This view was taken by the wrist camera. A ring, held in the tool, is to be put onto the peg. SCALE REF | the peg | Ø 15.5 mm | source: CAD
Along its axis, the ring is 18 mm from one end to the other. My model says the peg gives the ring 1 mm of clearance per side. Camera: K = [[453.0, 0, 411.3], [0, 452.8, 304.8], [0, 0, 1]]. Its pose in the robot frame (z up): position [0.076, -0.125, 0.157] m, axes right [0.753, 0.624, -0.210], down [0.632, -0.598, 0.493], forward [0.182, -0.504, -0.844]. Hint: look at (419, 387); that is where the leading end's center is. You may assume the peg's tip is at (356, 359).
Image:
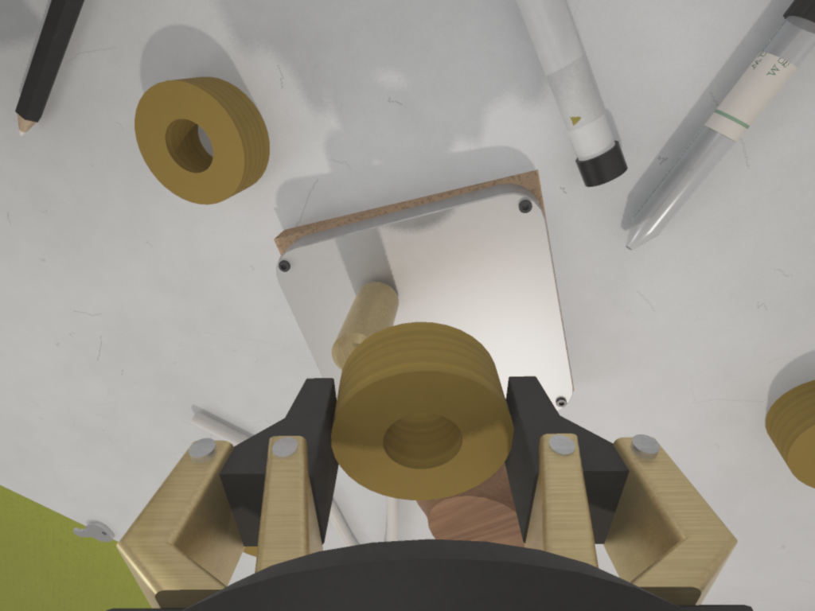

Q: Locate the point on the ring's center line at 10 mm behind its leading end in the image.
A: (421, 415)

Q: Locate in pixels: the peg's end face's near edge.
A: (359, 343)

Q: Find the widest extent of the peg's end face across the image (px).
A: 40

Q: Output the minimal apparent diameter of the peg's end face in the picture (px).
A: 32

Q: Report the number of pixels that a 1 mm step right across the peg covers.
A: 3.5

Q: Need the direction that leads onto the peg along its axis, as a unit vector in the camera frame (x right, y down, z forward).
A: [0.10, -0.47, 0.87]

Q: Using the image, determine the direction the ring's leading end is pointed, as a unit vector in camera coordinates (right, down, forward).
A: [-0.03, -0.51, 0.86]

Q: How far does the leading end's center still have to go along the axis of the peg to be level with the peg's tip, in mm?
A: 14.1 mm

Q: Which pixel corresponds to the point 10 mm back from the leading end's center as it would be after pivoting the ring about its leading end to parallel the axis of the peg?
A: (415, 414)

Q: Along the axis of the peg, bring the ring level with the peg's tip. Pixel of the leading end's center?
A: (423, 355)

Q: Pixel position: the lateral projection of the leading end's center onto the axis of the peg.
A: (344, 391)

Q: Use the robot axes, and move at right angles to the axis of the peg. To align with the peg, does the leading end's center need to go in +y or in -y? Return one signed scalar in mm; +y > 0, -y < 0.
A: -14.7

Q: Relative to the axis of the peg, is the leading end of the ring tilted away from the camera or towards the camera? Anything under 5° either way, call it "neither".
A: neither

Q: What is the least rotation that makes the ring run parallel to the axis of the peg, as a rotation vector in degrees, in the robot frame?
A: [3, -7, 0]

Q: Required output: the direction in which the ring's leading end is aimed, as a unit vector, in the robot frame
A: [-0.19, -0.15, -0.97]

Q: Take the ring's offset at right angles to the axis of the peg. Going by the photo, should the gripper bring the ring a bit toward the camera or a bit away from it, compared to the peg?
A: A bit away from the camera, 7.3 mm.

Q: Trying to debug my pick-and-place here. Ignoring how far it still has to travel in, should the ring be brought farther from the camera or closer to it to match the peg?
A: Farther

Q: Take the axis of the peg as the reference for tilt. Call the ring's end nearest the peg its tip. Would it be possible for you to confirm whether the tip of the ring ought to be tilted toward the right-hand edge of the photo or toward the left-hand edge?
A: It ought to be tilted toward the right-hand edge.

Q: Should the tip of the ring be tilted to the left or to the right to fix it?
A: The tip should be tilted to the right.

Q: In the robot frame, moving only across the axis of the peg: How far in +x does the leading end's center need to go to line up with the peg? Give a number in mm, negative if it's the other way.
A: -13.0

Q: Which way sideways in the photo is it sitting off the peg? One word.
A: right

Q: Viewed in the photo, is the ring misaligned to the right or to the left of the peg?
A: Right
